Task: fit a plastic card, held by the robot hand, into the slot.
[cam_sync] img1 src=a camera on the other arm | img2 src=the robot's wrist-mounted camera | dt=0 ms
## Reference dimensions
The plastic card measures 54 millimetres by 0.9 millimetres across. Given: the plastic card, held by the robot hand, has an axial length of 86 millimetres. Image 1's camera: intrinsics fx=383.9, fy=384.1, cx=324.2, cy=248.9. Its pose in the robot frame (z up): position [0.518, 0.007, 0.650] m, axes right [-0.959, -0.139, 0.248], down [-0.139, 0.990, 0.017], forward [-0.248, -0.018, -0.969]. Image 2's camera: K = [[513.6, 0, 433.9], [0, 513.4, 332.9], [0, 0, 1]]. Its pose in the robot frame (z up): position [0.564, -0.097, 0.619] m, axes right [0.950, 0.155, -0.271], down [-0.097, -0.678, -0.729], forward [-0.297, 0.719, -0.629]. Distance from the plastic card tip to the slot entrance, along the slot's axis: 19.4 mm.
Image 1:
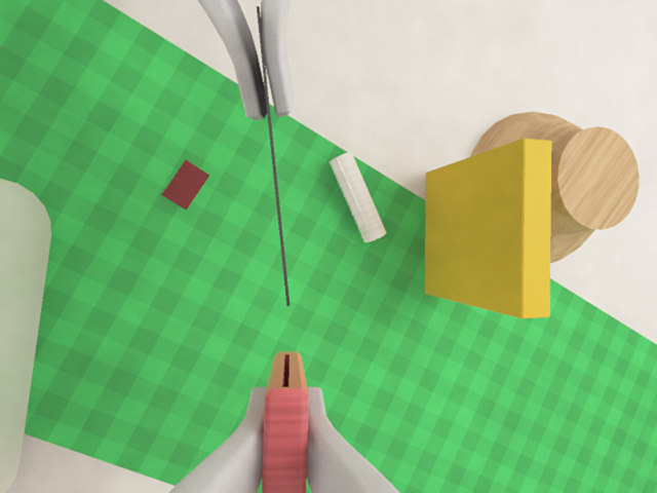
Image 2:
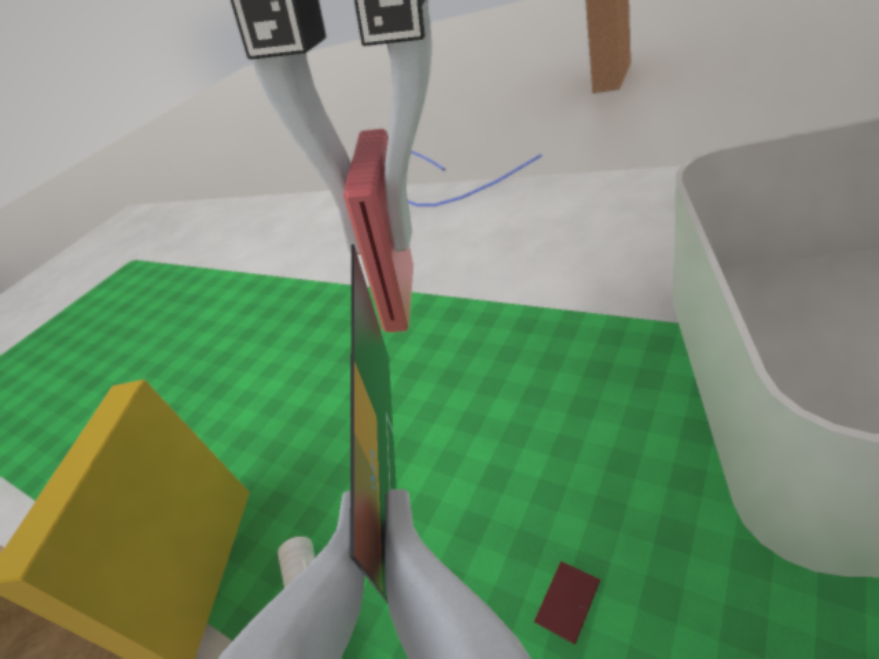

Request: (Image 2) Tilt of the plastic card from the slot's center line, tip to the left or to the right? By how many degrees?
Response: Left, 8°
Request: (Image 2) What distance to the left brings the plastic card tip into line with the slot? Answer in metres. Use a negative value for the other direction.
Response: -0.0002
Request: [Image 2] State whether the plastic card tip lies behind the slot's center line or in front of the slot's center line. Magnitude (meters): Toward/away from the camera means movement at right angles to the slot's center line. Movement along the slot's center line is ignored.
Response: In front, 0.0001 m
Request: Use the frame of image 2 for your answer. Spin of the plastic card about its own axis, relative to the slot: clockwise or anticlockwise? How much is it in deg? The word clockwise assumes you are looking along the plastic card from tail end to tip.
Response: 0°
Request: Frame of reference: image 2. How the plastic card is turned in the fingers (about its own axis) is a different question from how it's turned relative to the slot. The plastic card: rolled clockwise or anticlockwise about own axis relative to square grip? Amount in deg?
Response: Anticlockwise, 12°
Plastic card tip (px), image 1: (288, 306)
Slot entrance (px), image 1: (286, 367)
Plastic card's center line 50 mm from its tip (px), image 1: (273, 160)
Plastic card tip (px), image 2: (372, 307)
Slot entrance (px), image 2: (379, 267)
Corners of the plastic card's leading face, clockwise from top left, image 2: (352, 247), (355, 247), (388, 354), (385, 355)
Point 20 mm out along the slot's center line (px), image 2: (372, 309)
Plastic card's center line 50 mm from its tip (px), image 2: (376, 445)
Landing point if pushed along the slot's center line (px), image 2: (378, 267)
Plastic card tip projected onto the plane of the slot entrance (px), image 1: (287, 367)
